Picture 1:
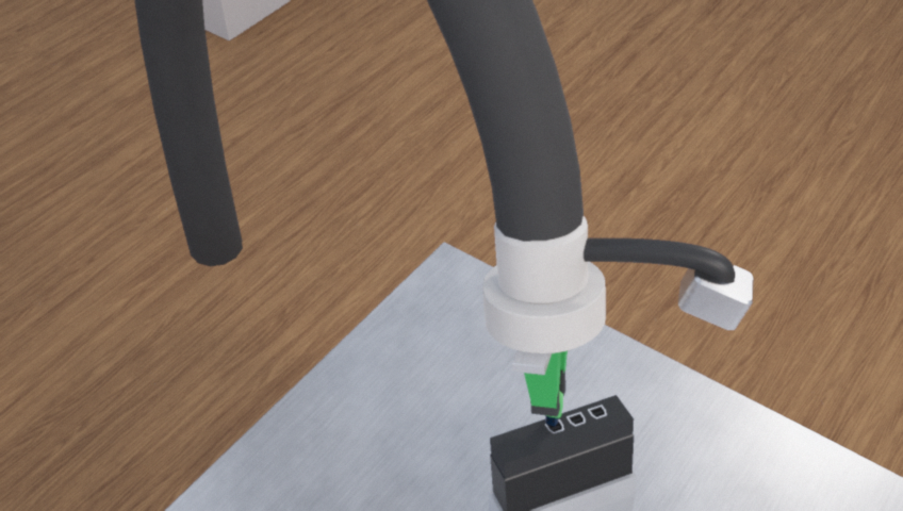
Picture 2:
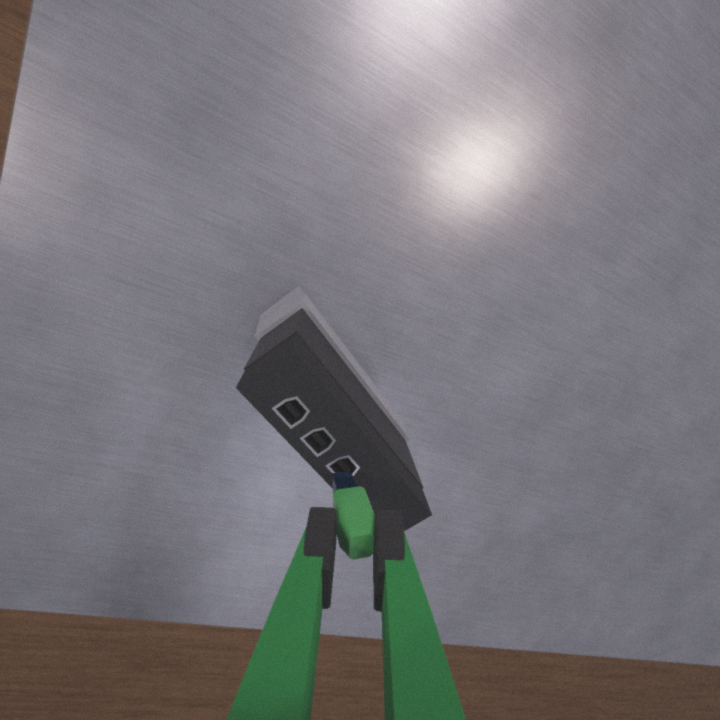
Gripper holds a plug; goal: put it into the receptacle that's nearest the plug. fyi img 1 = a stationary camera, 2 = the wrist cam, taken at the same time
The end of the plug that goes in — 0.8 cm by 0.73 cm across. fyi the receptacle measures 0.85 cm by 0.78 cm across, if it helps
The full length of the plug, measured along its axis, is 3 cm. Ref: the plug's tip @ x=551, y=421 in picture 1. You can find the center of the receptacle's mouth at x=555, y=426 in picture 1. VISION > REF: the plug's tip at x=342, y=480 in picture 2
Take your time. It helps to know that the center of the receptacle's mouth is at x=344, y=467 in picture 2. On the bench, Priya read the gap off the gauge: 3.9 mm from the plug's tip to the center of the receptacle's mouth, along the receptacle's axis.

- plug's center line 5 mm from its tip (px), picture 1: x=551, y=416
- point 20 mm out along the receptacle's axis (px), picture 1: x=555, y=405
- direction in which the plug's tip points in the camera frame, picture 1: [0.06, 0.69, 0.72]
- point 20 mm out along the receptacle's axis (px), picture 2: x=347, y=508
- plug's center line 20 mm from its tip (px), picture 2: x=353, y=520
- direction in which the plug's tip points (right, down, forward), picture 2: [-0.23, -0.31, 0.92]
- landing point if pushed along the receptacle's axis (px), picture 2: x=341, y=473
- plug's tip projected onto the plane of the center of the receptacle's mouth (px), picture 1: x=551, y=425
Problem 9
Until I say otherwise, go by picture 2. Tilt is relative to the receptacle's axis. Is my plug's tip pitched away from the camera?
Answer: Yes.
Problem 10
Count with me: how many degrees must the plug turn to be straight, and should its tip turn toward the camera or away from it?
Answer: 2 degrees, toward the camera.
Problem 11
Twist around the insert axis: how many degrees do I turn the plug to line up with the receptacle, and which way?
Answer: 36°, counterclockwise
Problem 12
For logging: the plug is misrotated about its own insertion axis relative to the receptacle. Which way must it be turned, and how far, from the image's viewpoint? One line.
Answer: counterclockwise 36 degrees
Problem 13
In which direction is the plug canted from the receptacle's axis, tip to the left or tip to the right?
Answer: left
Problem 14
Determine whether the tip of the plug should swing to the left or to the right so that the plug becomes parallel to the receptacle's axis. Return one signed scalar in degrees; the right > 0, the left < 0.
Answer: 8
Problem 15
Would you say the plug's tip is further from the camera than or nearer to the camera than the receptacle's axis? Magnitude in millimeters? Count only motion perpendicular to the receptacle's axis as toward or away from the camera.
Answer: 2.5 mm further
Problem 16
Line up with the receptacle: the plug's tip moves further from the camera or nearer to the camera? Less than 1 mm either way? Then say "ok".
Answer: nearer
